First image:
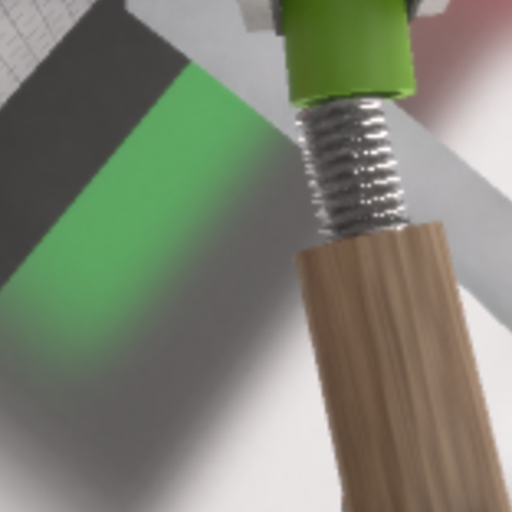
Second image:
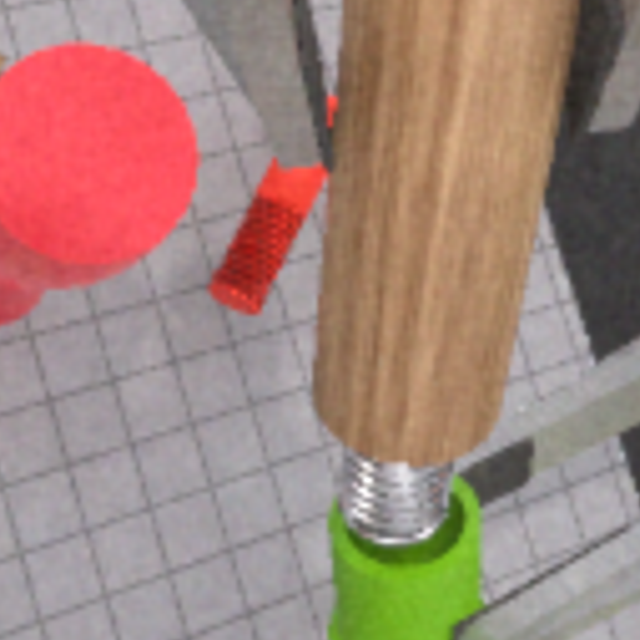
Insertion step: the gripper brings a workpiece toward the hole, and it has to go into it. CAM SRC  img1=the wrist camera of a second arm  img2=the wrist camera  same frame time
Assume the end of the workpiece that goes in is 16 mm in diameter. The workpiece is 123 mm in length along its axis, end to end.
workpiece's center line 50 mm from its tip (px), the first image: x=406, y=411

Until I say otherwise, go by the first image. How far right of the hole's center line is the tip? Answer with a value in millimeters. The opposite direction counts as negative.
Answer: -3

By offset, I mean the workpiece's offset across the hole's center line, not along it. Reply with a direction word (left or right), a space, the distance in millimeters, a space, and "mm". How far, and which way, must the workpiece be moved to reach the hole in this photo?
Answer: right 3 mm
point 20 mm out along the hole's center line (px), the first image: x=366, y=216
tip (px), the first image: x=338, y=106

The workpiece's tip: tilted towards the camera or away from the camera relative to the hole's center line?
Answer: away

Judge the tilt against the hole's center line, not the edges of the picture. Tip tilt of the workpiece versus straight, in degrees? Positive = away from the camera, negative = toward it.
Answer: +4°
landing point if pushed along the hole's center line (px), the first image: x=337, y=100

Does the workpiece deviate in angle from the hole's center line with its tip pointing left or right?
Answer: left

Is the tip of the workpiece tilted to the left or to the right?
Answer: The tip is tilted to the left.
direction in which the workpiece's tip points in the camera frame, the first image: [-0.21, -0.95, 0.25]
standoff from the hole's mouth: 1 mm
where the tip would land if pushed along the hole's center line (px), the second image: x=391, y=508
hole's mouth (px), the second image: x=404, y=517
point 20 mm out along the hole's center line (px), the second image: x=400, y=416
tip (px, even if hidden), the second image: x=391, y=503
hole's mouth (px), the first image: x=352, y=98
